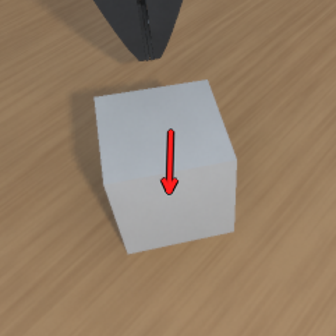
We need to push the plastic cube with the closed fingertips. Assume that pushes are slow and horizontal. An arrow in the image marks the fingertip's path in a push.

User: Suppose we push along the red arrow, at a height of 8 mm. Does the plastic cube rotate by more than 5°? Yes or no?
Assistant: No
